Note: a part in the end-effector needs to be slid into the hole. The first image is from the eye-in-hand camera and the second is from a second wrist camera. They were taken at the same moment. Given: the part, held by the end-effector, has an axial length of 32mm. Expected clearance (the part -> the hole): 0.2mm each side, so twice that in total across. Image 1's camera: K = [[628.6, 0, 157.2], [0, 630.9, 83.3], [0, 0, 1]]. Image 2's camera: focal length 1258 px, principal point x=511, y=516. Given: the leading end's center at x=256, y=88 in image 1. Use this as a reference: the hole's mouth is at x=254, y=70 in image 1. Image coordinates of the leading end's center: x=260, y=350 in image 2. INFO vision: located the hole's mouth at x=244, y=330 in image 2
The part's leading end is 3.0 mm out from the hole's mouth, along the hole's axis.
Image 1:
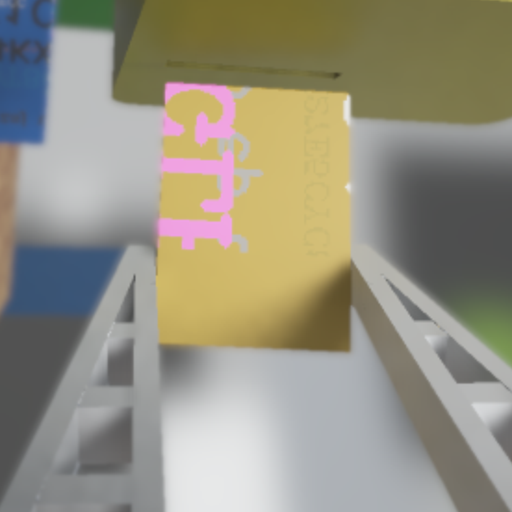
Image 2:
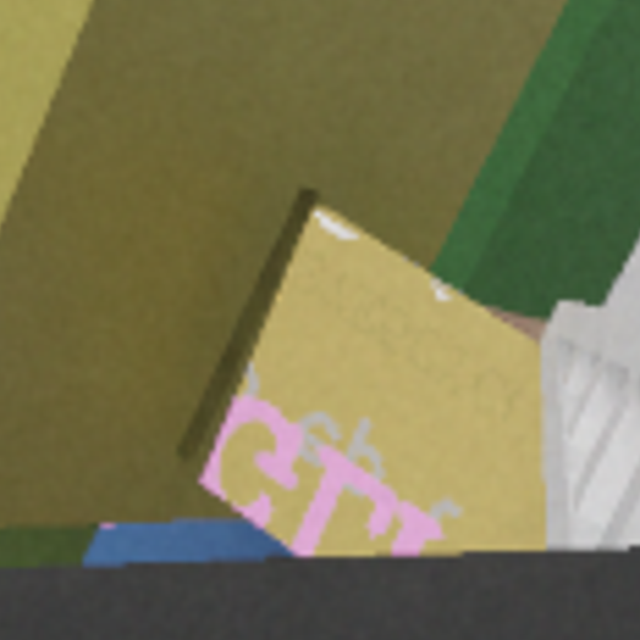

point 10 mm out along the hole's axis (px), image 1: x=256, y=143
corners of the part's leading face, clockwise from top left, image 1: x=165, y=82, x=349, y=92, x=344, y=95, x=165, y=85
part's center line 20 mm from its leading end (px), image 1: x=253, y=245
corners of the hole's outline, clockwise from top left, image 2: x=302, y=186, x=320, y=193, x=191, y=464, x=171, y=463
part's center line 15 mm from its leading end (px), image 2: x=411, y=453
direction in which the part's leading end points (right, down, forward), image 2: [-0.80, -0.54, 0.26]
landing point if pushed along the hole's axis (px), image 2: x=234, y=331
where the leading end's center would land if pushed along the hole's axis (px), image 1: x=255, y=67
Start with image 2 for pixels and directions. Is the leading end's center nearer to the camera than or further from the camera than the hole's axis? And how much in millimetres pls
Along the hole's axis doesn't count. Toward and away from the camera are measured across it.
1.0 mm nearer
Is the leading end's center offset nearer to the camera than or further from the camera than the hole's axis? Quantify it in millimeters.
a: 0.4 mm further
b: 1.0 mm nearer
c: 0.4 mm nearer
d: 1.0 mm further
b
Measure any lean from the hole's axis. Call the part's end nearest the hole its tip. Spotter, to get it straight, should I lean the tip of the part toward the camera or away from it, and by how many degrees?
Away from the camera, 6°
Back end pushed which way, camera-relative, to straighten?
Toward the camera.
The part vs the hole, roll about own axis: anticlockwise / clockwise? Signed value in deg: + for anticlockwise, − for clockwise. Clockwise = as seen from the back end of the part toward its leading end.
8
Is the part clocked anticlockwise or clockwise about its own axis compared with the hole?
anticlockwise
